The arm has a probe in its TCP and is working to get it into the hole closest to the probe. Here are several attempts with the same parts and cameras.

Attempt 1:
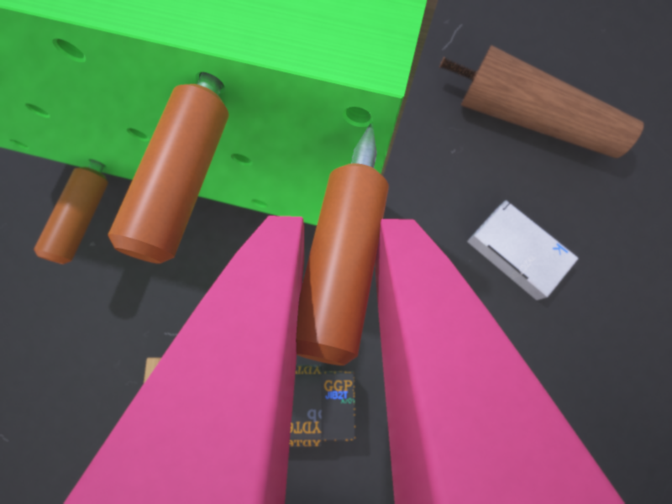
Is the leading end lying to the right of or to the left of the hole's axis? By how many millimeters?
3 mm right
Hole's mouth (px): (357, 117)
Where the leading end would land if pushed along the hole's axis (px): (372, 120)
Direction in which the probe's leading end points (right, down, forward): [0.21, -0.91, 0.35]

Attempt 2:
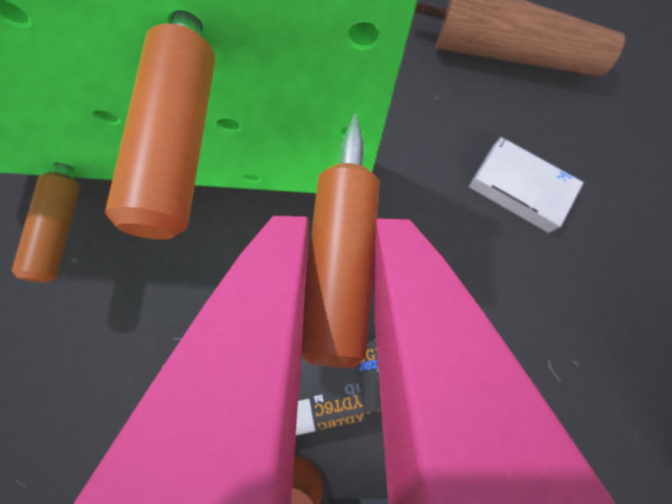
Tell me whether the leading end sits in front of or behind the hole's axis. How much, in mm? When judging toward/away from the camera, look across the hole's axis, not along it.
10 mm behind
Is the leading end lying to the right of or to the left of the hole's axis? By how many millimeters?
1 mm left
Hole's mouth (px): (363, 36)
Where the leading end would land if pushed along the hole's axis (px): (357, 73)
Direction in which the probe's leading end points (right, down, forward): [0.10, -0.97, 0.24]

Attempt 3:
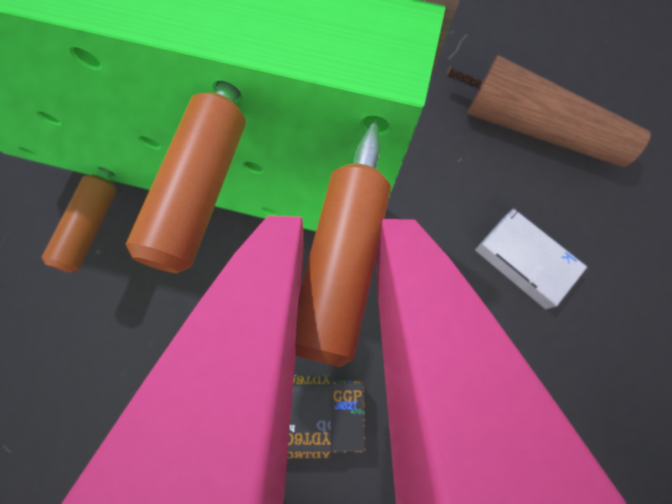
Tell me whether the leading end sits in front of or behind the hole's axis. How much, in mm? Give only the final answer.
2 mm in front
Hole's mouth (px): (375, 126)
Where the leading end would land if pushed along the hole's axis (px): (376, 119)
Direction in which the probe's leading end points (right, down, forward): [0.23, -0.93, 0.27]

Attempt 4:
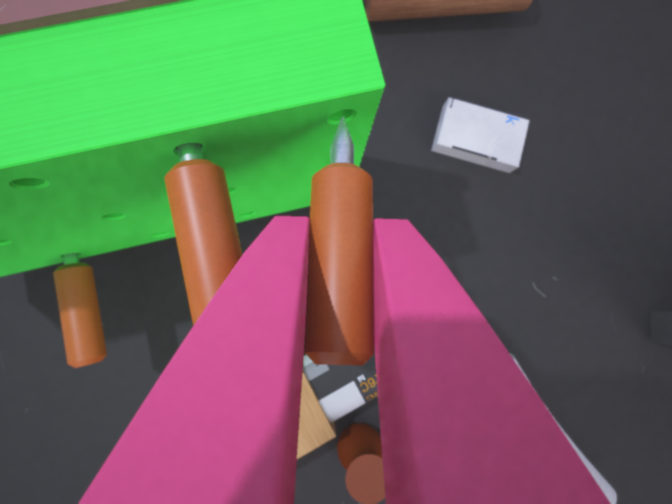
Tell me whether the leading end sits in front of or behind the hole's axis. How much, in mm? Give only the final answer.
3 mm in front
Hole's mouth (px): (341, 117)
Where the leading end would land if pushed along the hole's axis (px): (341, 110)
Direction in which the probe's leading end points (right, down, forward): [0.02, -0.96, 0.29]

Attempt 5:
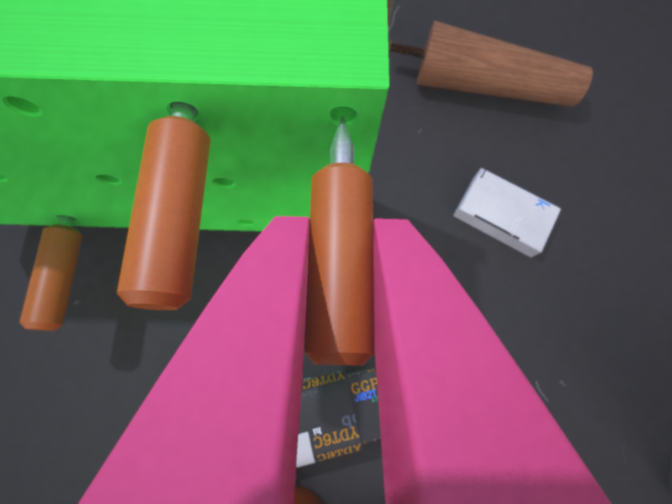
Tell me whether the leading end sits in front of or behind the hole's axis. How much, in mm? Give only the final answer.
0 mm
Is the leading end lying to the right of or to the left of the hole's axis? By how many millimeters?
0 mm
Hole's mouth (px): (342, 116)
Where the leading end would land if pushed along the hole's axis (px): (342, 116)
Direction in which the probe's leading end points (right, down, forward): [0.02, -0.96, 0.29]

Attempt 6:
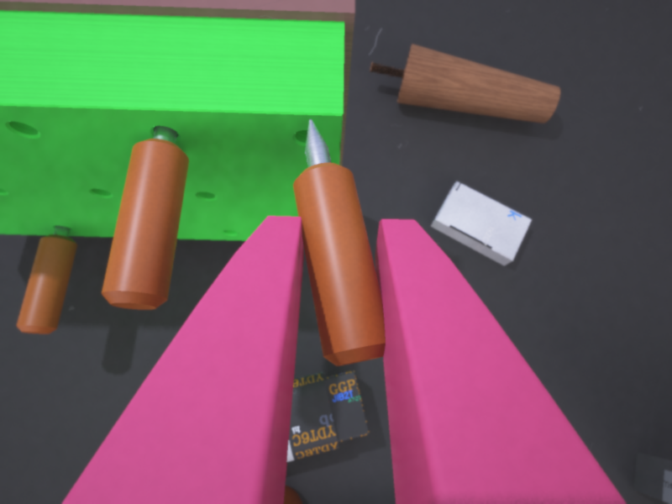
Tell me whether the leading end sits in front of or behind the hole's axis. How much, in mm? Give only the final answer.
10 mm in front
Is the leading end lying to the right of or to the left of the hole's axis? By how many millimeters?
1 mm right
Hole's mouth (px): (306, 138)
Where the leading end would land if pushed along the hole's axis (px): (311, 112)
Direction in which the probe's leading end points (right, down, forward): [-0.19, -0.93, 0.31]

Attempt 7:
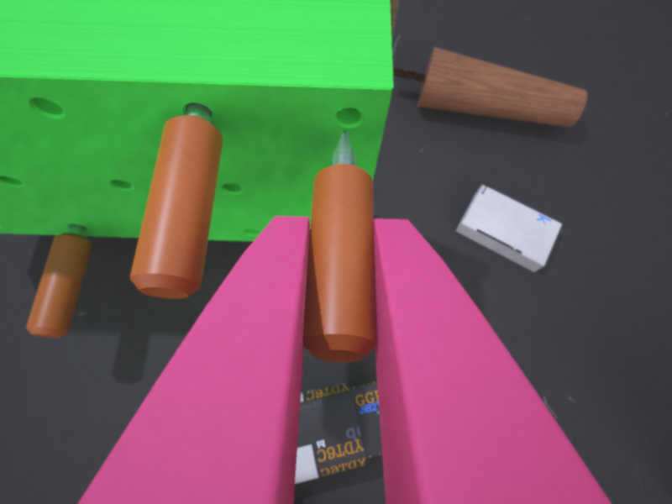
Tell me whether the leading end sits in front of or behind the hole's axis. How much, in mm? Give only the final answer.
2 mm behind
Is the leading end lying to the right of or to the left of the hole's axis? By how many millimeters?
1 mm left
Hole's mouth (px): (349, 118)
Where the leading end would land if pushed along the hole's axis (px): (345, 123)
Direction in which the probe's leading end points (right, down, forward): [0.04, -0.87, 0.49]

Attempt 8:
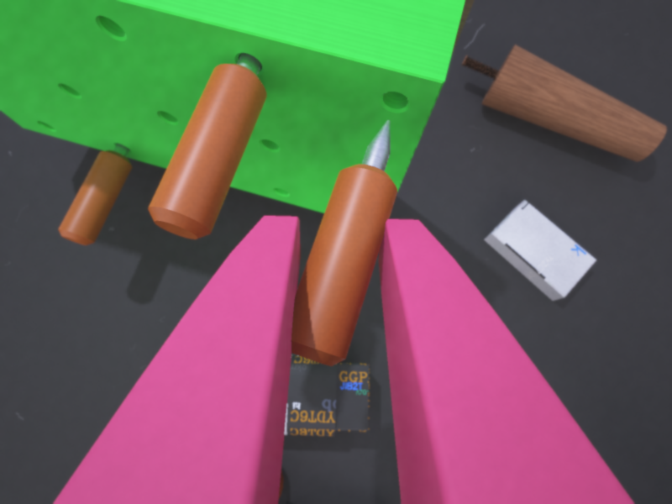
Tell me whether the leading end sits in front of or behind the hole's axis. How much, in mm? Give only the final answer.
2 mm in front
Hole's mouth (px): (394, 102)
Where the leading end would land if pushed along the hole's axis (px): (395, 96)
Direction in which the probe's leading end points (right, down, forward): [0.32, -0.92, 0.24]
